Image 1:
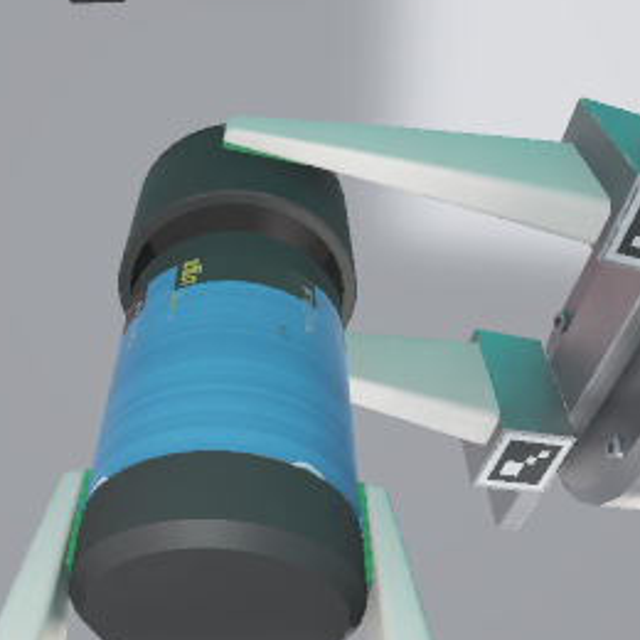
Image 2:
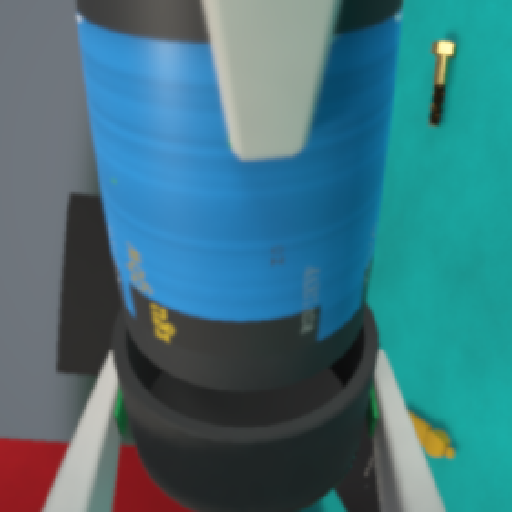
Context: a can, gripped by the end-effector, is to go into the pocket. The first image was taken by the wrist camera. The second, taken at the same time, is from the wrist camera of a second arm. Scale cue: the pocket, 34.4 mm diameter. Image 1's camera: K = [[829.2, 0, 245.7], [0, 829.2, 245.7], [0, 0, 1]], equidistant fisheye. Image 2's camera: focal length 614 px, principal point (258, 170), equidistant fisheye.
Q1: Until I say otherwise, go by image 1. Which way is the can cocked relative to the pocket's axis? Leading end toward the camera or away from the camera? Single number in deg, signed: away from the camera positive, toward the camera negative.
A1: 0

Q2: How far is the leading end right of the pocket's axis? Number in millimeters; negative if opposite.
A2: 0.0

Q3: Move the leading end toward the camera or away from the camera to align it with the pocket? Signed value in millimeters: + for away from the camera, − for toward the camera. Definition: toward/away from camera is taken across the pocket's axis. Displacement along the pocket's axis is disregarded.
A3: 0.0
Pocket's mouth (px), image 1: (236, 295)
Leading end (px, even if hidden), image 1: (235, 313)
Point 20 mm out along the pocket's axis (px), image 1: (231, 380)
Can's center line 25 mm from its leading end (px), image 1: (228, 429)
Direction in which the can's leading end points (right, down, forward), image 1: [0.03, -0.55, 0.83]
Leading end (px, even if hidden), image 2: (244, 306)
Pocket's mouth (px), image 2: (245, 329)
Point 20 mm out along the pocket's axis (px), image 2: (242, 217)
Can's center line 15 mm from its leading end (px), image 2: (242, 220)
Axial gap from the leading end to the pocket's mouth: 4.5 mm
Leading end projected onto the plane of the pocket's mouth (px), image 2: (245, 329)
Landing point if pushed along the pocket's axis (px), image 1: (236, 295)
